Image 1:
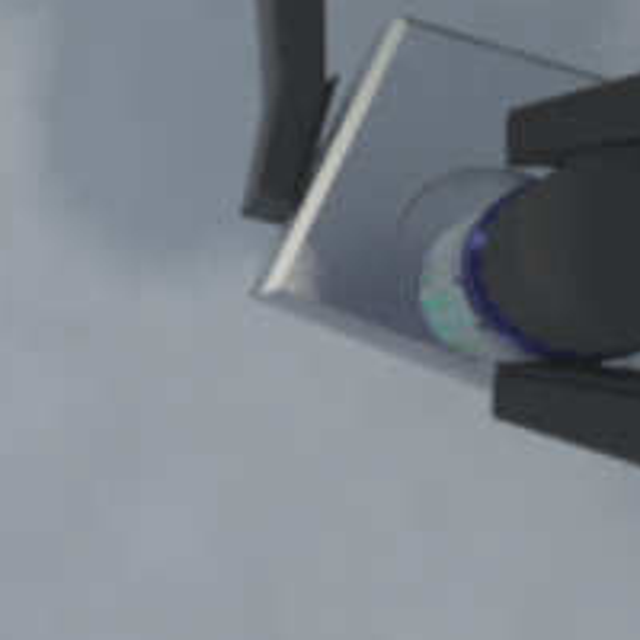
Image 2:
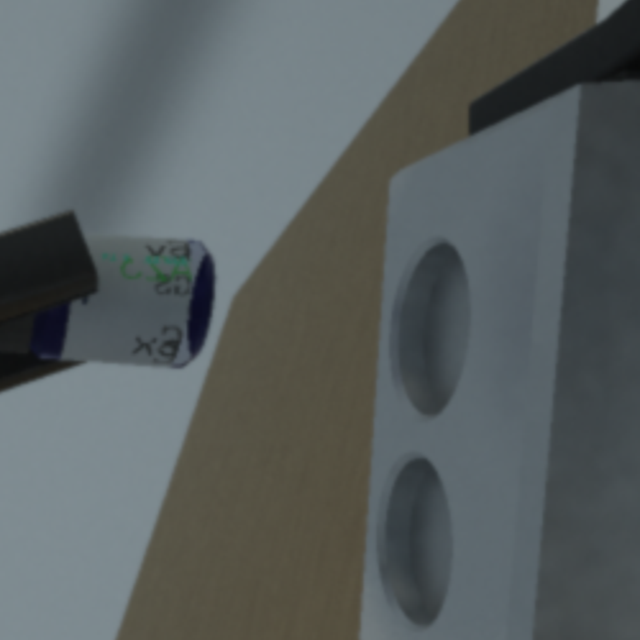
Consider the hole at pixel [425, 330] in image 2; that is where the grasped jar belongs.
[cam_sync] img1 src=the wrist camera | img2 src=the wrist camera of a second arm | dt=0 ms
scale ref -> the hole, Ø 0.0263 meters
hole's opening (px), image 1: [494, 247]
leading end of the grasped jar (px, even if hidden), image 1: [506, 293]
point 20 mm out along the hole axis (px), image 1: [548, 235]
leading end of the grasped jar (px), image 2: [200, 306]
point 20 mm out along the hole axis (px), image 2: [283, 330]
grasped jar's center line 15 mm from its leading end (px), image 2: [111, 300]
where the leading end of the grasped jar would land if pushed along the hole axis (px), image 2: [397, 304]
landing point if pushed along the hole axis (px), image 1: [431, 302]
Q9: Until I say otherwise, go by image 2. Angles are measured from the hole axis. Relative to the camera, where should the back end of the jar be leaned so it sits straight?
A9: Away from the camera
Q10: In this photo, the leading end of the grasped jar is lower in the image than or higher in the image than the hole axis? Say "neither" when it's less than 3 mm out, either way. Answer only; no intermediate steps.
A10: higher
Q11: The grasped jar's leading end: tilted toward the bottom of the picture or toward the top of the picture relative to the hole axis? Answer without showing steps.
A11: down
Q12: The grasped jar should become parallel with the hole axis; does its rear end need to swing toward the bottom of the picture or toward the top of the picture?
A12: down
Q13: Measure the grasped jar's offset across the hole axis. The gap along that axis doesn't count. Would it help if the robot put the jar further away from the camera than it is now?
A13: No
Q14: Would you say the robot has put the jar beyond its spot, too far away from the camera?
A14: Yes
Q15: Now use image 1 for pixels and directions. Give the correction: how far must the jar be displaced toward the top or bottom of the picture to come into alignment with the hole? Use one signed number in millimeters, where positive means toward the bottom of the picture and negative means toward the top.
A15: -7.0 mm
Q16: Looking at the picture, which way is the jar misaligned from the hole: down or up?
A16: Down
